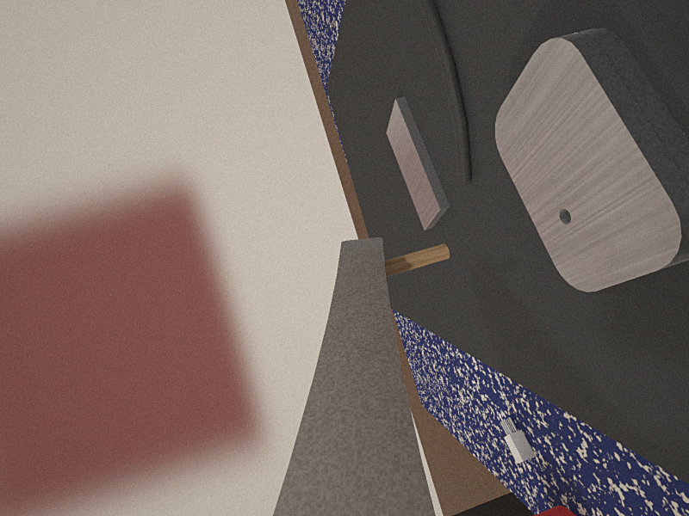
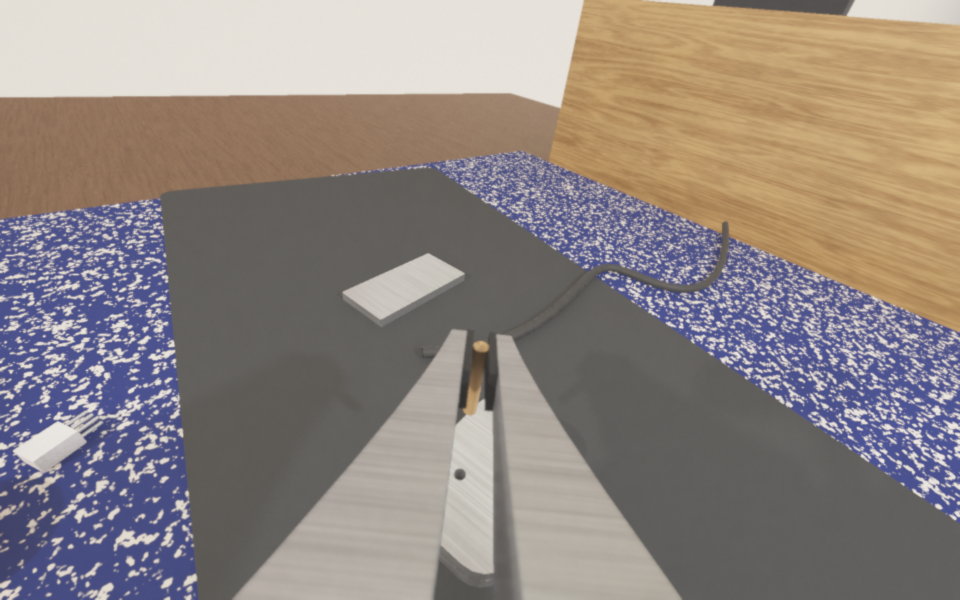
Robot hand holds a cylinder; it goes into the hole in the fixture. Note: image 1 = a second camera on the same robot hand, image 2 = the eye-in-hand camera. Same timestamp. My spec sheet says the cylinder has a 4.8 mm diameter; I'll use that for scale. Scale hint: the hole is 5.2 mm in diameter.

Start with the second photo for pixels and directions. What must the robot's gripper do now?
Move the cylinder 1 mm toward the viewer. Then push it straight in.
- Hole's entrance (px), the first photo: (565, 216)
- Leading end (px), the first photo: (445, 251)
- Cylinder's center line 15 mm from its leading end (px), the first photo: (400, 264)
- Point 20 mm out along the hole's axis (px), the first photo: (509, 233)
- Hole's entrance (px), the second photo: (459, 474)
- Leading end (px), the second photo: (469, 409)
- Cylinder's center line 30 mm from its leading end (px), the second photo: (480, 348)
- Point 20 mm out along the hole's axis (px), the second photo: (464, 446)
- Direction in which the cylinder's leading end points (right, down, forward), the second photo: [-0.13, 0.80, 0.59]
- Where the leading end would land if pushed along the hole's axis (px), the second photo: (460, 472)
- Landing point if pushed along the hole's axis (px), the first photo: (563, 215)
